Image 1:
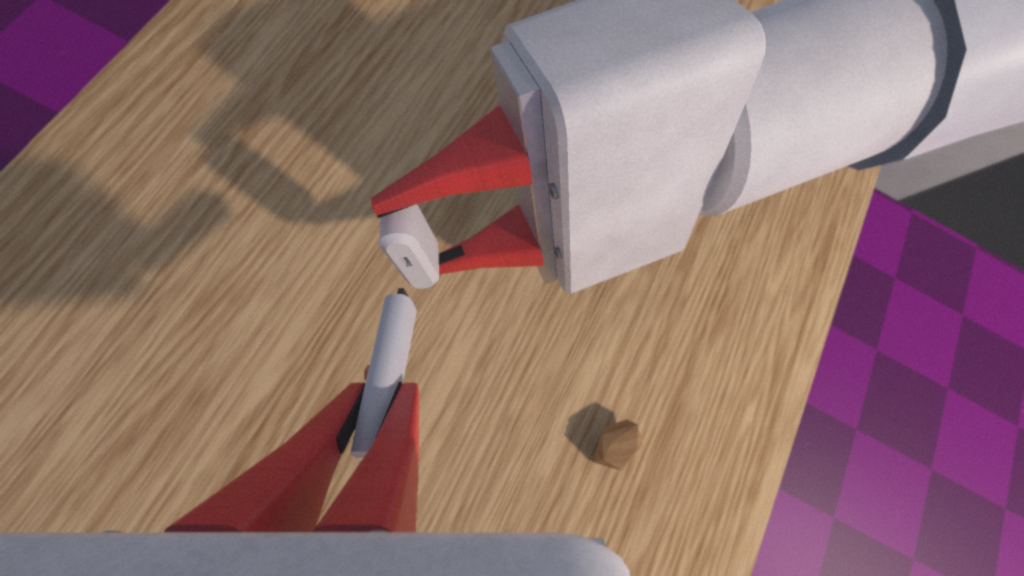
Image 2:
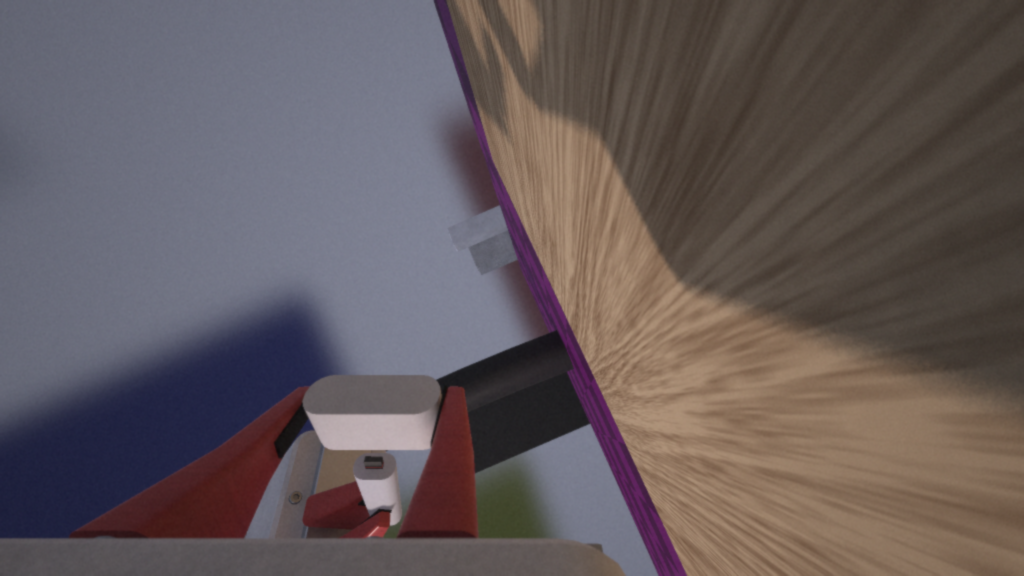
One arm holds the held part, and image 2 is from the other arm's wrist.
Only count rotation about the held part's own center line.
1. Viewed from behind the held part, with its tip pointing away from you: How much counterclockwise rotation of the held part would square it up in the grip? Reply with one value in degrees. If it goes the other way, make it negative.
-5
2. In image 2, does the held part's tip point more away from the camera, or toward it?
Toward
